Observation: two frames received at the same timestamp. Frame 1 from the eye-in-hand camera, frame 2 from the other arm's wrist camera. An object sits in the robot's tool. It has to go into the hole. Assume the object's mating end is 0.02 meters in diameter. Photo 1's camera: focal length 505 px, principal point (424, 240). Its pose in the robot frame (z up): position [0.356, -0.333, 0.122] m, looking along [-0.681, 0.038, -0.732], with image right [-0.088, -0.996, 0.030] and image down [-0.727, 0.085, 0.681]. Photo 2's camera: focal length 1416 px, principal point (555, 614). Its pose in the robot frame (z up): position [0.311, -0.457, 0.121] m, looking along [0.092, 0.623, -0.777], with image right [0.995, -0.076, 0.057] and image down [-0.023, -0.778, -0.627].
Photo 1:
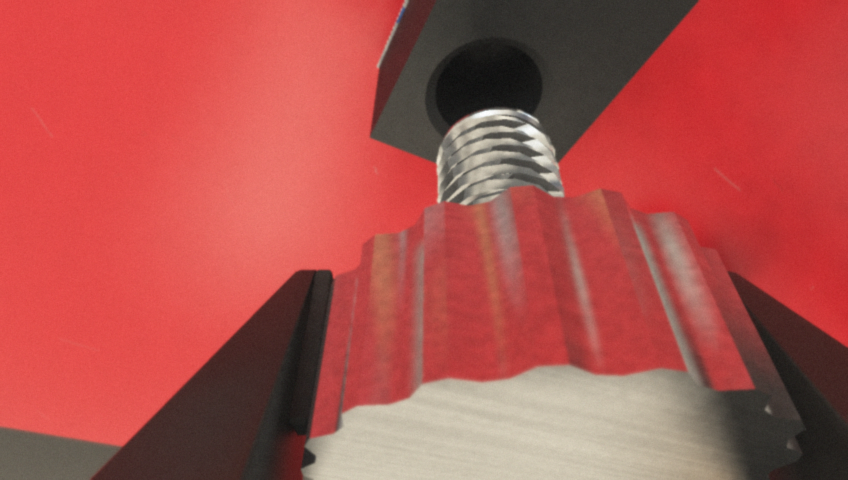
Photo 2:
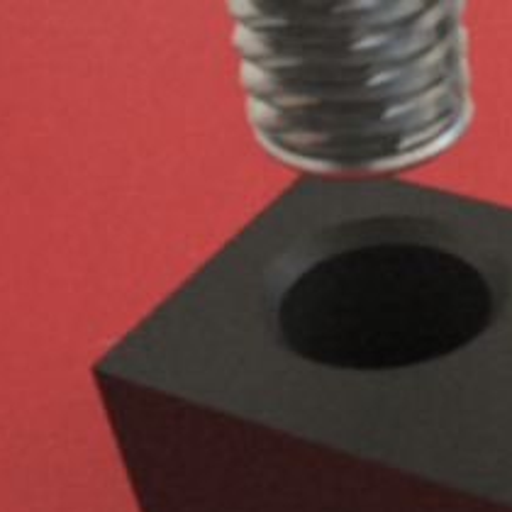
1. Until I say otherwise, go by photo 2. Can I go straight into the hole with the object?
Yes. It's lined up and straight, so push it straight in.
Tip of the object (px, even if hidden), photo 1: (494, 153)
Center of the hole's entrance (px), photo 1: (489, 99)
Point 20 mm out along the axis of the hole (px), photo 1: (498, 164)
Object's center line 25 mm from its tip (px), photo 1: (509, 265)
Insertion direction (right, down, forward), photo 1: [0.01, -0.74, 0.67]
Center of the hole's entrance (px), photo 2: (382, 288)
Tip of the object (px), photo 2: (363, 124)
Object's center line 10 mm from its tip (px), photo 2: (347, 15)
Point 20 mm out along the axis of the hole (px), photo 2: (356, 98)
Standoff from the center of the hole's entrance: 17.3 mm
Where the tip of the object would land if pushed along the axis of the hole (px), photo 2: (385, 285)
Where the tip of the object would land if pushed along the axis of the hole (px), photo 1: (486, 98)

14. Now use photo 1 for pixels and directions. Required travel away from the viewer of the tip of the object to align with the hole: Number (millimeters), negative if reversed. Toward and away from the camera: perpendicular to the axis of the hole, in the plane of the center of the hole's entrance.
0.3

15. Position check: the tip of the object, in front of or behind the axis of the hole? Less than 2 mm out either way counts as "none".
none
